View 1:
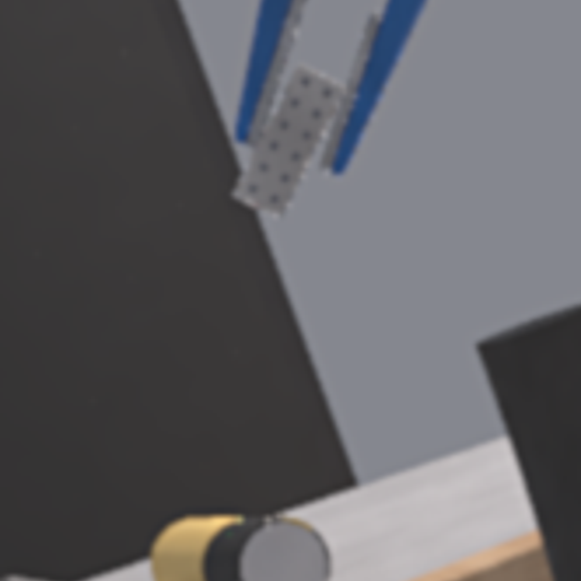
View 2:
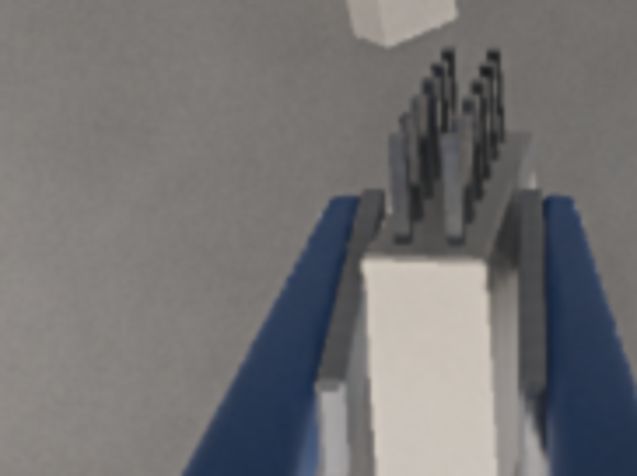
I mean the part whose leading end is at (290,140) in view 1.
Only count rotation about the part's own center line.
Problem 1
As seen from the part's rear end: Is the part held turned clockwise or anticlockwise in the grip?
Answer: Anticlockwise
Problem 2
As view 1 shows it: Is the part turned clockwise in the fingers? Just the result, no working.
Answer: Yes
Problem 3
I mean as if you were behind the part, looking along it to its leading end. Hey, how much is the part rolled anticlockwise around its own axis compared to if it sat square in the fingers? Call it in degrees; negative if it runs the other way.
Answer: 8
